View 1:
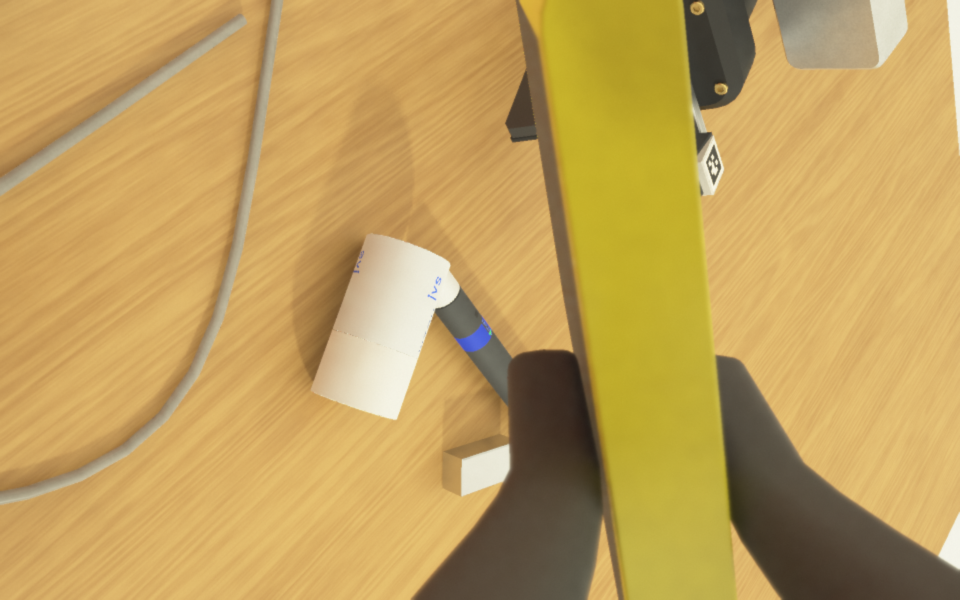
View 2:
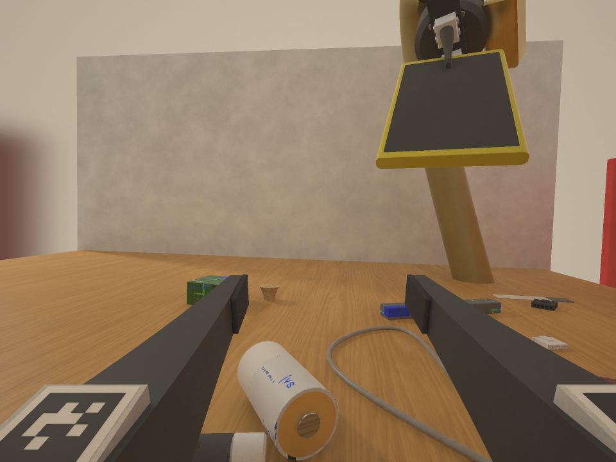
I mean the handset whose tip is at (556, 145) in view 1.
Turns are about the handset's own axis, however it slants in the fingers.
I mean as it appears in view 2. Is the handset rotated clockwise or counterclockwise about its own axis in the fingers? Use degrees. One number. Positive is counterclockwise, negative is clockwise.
-12
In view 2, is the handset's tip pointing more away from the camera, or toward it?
toward
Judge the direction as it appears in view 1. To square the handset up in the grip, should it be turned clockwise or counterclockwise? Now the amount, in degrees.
clockwise, 12°
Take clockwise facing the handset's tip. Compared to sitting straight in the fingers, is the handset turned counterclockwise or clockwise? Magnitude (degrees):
clockwise, 12°
